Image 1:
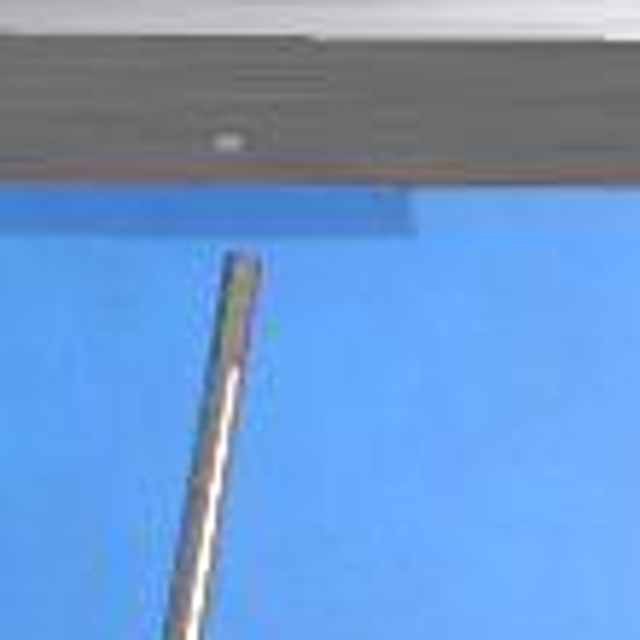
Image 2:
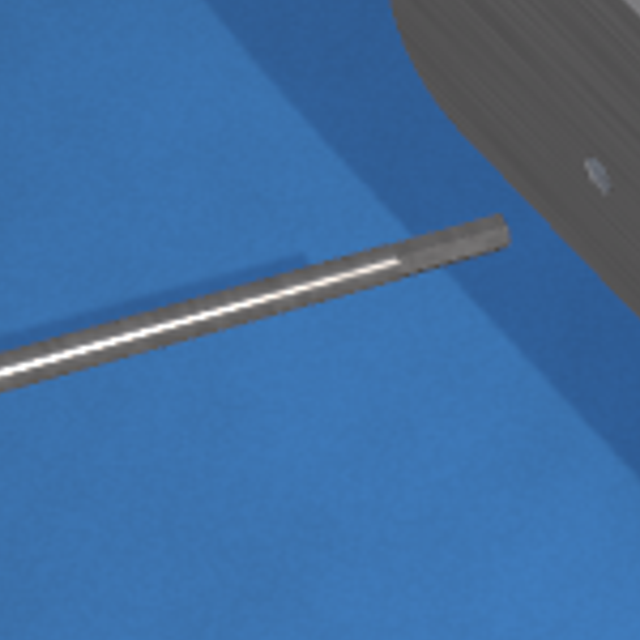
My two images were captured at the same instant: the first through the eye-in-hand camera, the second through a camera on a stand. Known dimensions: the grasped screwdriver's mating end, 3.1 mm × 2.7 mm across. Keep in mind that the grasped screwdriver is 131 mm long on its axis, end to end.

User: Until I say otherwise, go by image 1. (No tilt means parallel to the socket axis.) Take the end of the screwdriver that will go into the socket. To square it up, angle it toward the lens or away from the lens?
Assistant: Toward the lens
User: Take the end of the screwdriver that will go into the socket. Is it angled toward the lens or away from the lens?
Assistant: Away from the lens
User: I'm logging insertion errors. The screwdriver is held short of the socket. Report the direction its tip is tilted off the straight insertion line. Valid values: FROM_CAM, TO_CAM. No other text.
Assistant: FROM_CAM
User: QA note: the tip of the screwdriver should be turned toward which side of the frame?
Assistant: Left
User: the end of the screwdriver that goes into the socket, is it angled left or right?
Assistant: right
